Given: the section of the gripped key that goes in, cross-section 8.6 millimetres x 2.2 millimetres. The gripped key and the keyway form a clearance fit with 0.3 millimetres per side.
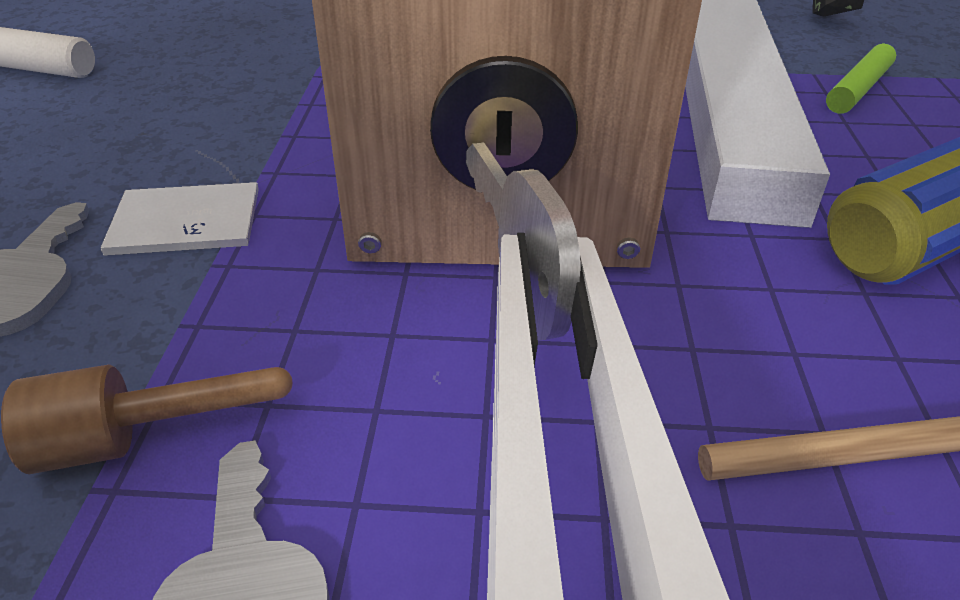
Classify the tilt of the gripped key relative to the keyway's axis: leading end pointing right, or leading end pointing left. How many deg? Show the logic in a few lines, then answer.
Leading end at (471, 155)
30 mm back along its center line: (530, 247)
If it were straight, that would be at (465, 251)
The difference has a component of 65.4 px right
At about 6.29 px/mm, that's 65.4 / 6.29 = 10.4 mm
Its rear end leans asin(10.4 / 30) = 20° that way, so its leading end points left
=> Left, 20°
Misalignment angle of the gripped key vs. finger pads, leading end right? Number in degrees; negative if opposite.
-17
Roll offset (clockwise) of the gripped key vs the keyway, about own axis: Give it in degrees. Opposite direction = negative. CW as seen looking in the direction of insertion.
+3
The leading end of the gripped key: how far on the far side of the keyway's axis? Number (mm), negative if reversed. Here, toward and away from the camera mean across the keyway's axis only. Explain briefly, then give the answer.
Leading end at (471, 155), keyway at (503, 133)
Gap along the axis ≈ 2.1 mm
Pushed straight in, it lands at (472, 150)
Its miss has a component of 18.2 px to the far side
Scale that way ≈ 4.75 px/mm
Offset = 18.2 / 4.75 = 3.8 mm
=> +3.8
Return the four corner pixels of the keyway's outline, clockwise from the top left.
(496, 110), (512, 110), (510, 155), (495, 155)
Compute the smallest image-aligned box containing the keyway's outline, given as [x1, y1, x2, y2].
[495, 110, 512, 155]
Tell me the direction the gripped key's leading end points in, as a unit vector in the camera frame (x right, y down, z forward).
[-0.32, -0.63, 0.71]
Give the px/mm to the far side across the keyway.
4.8
